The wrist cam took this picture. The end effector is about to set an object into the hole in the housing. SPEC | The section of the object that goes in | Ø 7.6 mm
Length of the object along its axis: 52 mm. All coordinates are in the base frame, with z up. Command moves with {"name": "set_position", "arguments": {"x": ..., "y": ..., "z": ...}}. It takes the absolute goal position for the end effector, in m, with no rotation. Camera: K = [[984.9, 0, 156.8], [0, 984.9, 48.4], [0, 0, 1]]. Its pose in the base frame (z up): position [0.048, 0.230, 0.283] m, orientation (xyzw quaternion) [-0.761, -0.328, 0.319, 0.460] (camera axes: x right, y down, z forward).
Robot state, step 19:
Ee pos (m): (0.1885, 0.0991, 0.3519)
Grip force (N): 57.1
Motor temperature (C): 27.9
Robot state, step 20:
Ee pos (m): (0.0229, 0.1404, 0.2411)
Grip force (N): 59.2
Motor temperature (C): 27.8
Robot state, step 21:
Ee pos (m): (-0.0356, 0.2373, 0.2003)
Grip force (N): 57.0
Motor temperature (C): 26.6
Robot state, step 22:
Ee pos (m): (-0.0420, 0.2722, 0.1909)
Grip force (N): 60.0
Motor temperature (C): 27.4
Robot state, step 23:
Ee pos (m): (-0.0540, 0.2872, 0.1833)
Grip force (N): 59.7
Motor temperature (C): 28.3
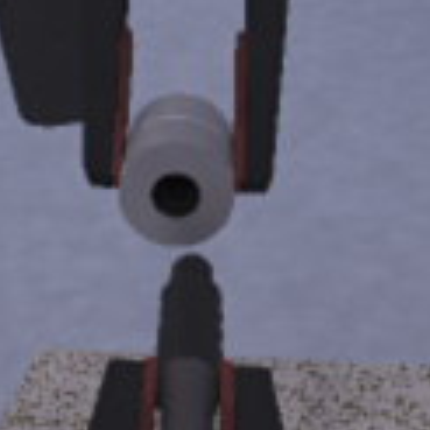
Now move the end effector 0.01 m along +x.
{"name": "set_position", "arguments": {"x": -0.0440, "y": 0.2872, "z": 0.1833}}
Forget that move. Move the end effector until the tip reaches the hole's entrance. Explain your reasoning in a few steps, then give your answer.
Now at (-0.0540, 0.2872, 0.1833)
Move by (-0.0031, 0.0014, 0.0123)
x: -0.0540 - 0.0031 = -0.0571
y: 0.2872 + 0.0014 = 0.2886
z: 0.1833 + 0.0123 = 0.1956
Final answer: {"name": "set_position", "arguments": {"x": -0.0571, "y": 0.2886, "z": 0.1956}}
